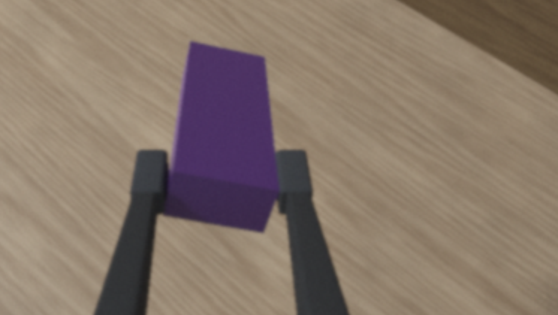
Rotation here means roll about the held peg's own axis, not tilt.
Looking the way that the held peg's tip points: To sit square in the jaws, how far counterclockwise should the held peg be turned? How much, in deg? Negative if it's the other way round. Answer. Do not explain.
13
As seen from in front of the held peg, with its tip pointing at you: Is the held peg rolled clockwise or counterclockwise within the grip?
Counterclockwise
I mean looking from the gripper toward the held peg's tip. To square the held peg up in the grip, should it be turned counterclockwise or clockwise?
Counterclockwise
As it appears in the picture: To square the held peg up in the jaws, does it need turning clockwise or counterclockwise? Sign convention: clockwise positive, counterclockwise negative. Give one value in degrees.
-13
